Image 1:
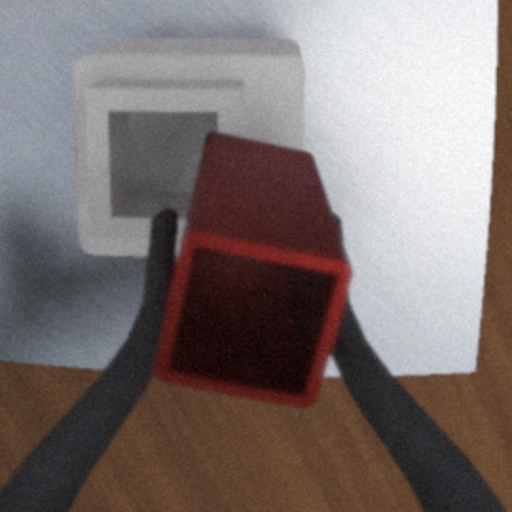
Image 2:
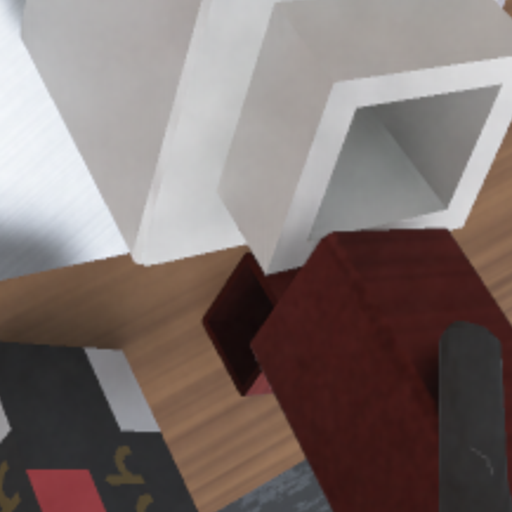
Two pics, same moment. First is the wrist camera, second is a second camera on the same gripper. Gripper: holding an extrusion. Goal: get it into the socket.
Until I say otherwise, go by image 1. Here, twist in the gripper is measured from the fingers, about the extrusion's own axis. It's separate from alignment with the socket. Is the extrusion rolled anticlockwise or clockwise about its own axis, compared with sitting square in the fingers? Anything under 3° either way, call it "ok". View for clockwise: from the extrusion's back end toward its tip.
clockwise

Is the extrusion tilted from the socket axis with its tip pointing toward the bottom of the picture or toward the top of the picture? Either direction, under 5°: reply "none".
none

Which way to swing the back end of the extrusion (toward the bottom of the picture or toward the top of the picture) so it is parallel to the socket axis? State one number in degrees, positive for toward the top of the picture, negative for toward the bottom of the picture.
1

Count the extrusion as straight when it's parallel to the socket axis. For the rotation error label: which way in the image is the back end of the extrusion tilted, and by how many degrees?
Right, 3°

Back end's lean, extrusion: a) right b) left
a

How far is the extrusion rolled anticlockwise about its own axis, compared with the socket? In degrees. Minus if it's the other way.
-13

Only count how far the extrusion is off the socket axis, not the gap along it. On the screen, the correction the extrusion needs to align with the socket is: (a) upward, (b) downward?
(a) upward

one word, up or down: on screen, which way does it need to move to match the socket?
up
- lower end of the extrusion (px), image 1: (249, 193)
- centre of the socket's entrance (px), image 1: (163, 165)
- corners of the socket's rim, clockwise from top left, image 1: (107, 110), (218, 112), (218, 220), (110, 217)
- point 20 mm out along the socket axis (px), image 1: (145, 193)
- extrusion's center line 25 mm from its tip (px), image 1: (250, 239)
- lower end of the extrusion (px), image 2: (351, 287)
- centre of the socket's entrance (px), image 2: (405, 162)
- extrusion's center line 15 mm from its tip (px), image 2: (412, 392)
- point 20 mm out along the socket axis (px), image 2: (501, 291)
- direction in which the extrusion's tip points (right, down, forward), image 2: [-0.47, -0.62, 0.63]
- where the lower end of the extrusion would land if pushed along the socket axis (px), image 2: (337, 266)
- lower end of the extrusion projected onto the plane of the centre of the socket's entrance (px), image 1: (250, 188)
